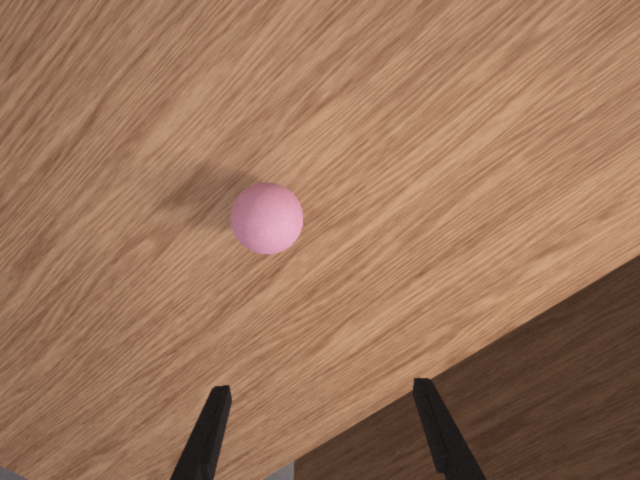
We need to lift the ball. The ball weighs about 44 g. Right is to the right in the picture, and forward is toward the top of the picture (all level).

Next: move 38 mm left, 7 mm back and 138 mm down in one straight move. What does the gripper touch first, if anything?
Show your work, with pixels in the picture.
Path of the gripper's tip: [322, 388] to [259, 232]
Height above the table: 188 mm to 51 mm
Nothing is in the way.
Answer: Nothing
